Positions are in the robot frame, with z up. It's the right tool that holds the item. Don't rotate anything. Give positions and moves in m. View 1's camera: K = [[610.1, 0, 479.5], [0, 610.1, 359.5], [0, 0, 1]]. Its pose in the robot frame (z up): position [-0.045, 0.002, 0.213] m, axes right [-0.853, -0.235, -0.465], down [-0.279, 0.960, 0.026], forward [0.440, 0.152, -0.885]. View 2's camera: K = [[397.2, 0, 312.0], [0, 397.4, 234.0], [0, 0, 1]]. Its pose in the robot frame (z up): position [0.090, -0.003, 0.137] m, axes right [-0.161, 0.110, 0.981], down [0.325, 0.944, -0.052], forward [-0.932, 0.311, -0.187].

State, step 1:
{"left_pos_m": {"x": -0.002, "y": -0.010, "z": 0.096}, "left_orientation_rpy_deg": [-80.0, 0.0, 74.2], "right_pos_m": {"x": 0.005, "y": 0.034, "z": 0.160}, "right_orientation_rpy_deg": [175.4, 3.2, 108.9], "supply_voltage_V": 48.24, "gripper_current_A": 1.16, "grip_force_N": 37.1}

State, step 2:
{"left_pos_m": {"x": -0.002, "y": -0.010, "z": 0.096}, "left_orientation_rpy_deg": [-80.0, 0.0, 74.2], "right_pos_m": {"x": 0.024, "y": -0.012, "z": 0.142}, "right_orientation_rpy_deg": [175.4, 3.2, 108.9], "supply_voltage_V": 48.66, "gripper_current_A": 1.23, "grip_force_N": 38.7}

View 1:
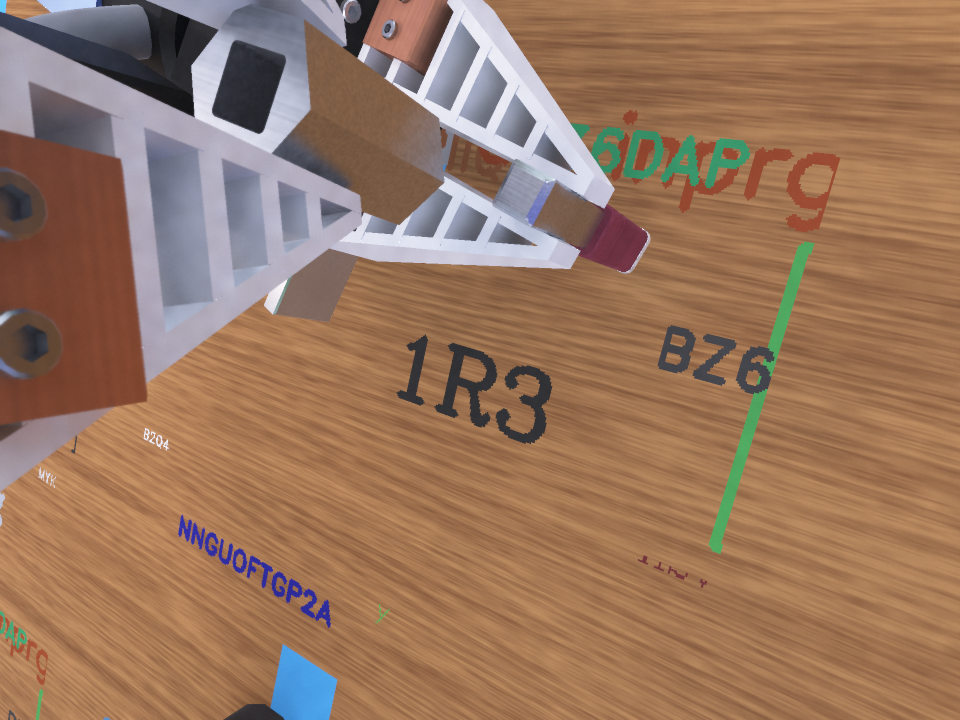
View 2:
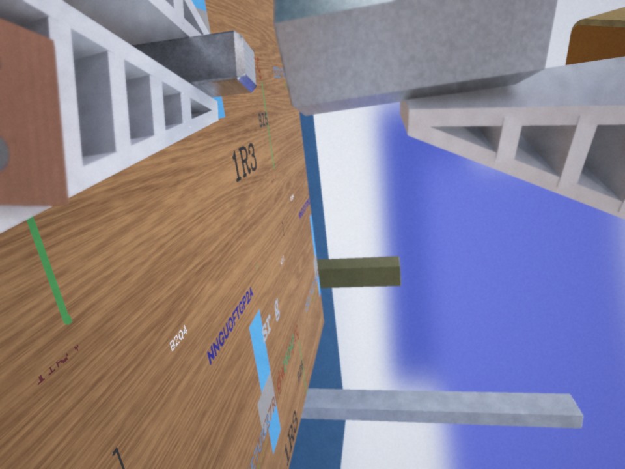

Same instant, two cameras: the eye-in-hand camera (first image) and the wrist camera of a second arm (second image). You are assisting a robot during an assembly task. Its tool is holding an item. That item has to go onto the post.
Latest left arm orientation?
[-80.0, 0.0, 74.2]
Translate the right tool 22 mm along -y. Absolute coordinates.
{"x": 0.024, "y": -0.034, "z": 0.142}
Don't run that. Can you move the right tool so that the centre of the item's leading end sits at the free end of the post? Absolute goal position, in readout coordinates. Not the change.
{"x": 0.005, "y": -0.013, "z": 0.130}
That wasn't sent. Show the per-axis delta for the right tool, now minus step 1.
{"x": 0.019, "y": -0.046, "z": -0.018}
